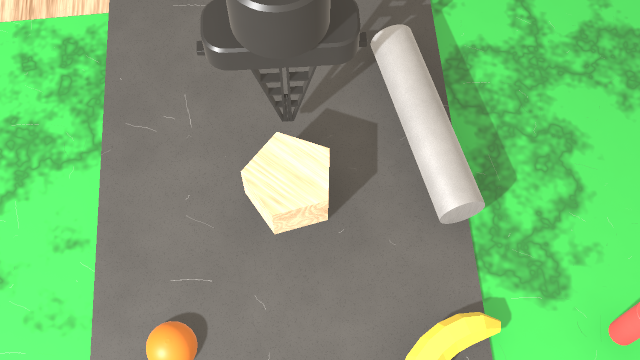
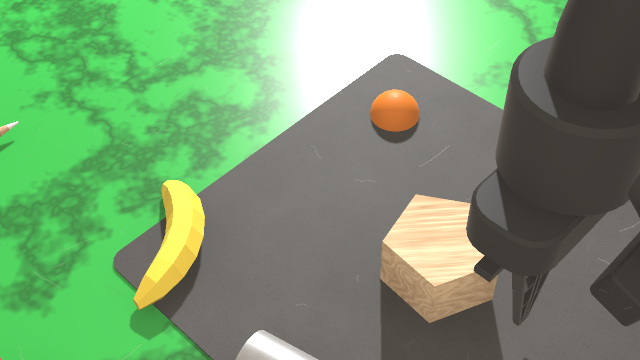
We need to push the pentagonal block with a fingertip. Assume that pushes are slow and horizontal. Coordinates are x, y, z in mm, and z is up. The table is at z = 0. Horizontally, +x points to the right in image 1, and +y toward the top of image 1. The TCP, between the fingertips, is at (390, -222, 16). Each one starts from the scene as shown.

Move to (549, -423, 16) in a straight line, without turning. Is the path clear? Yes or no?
No

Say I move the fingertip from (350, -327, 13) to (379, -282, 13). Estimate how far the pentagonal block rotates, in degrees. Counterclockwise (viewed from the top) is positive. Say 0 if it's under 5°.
-22

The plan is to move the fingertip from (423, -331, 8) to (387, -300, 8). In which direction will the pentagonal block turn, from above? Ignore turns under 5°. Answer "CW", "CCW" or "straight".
CW

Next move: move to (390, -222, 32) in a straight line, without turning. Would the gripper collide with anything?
No

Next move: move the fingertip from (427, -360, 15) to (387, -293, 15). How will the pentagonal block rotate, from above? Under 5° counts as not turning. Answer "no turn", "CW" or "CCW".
CW

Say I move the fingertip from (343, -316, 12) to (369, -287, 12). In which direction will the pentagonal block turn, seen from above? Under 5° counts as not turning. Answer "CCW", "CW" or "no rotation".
CW

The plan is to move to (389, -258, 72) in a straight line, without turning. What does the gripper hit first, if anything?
Nothing

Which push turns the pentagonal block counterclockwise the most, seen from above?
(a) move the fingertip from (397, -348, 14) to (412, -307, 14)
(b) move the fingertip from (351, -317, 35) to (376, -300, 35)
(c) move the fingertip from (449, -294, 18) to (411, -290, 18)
(a)

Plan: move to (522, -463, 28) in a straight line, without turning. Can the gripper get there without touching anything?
No.

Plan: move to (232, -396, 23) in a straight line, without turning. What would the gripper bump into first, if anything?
Nothing

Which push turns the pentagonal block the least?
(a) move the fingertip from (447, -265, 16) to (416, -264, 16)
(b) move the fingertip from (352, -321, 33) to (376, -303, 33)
(b)
